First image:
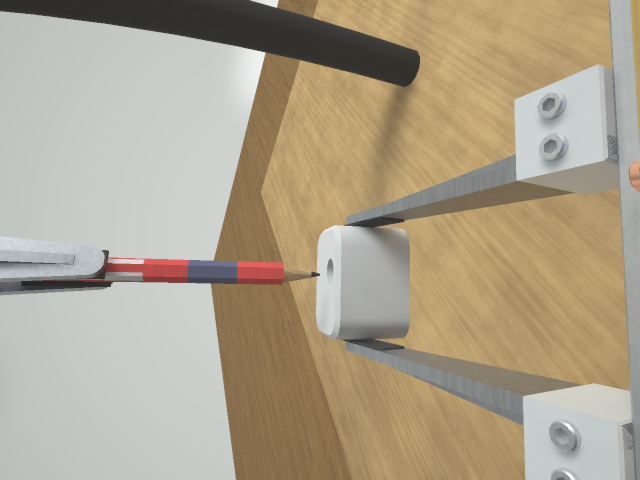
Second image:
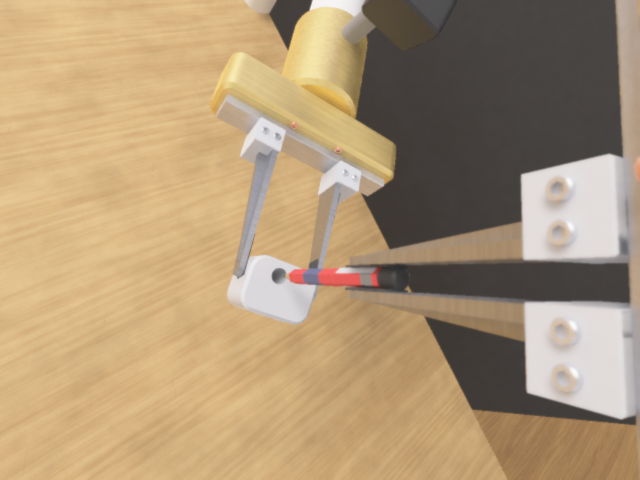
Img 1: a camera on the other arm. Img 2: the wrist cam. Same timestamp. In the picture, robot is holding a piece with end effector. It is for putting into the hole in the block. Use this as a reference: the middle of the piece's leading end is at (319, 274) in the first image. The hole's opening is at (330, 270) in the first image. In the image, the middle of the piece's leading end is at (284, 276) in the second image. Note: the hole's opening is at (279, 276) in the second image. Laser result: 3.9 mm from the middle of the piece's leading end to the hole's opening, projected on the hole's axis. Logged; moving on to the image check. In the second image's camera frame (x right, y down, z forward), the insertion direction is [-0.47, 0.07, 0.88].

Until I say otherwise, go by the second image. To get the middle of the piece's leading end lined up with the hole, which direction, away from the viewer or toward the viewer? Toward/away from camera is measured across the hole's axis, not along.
toward

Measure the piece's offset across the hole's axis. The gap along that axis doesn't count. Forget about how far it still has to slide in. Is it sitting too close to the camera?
No

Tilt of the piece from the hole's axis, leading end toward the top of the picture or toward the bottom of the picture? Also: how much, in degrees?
0°

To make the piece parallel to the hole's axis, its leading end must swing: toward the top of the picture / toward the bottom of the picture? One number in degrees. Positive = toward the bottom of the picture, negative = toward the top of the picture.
0

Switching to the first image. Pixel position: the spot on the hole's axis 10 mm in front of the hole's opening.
(302, 270)

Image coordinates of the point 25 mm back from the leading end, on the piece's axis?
(249, 272)

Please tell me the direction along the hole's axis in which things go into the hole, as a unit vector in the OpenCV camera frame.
[0.97, 0.04, 0.24]

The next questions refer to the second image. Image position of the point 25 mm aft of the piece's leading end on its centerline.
(305, 276)

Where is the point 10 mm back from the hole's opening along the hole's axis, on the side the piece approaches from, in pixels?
(286, 276)

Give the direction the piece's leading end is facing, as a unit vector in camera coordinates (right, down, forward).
[-0.47, 0.07, 0.88]

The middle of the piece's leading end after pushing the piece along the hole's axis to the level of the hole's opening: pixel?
(281, 276)

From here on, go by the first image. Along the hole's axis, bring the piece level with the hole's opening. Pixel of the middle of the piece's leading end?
(330, 274)

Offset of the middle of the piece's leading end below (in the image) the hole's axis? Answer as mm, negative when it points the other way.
1.4

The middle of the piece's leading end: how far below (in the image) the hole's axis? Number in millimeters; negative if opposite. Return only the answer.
1.4
